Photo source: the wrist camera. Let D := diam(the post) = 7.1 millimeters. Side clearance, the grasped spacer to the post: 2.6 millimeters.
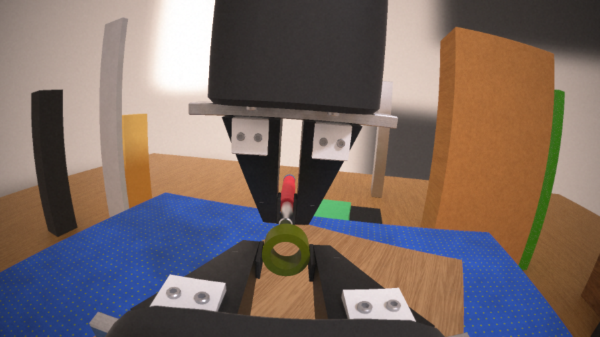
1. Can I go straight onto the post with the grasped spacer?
Yes. It's lined up and straight, so slide it straight on.
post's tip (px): (285, 224)
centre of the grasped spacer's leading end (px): (286, 243)
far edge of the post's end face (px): (285, 230)
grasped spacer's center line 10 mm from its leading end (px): (285, 253)
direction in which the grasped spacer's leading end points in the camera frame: [-0.04, -0.15, 0.99]
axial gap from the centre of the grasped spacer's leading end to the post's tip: 20.5 mm
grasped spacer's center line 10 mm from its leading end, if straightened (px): (285, 253)
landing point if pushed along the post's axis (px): (287, 227)
